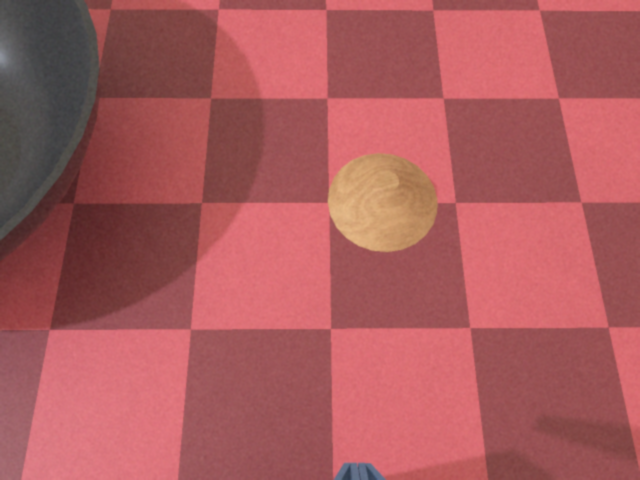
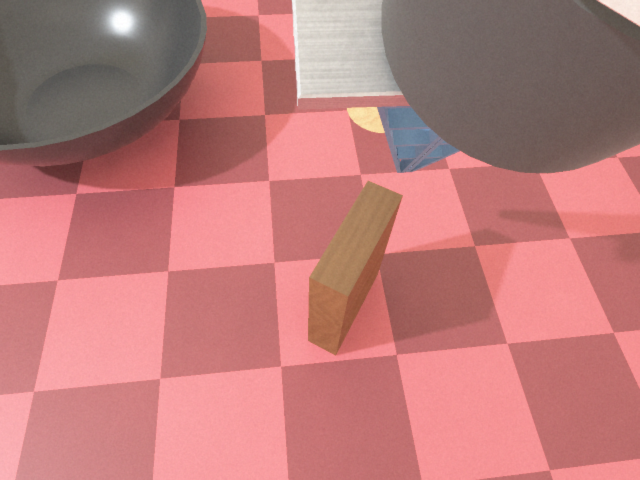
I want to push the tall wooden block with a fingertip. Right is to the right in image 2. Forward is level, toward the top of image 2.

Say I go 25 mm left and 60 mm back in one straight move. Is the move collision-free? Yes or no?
No
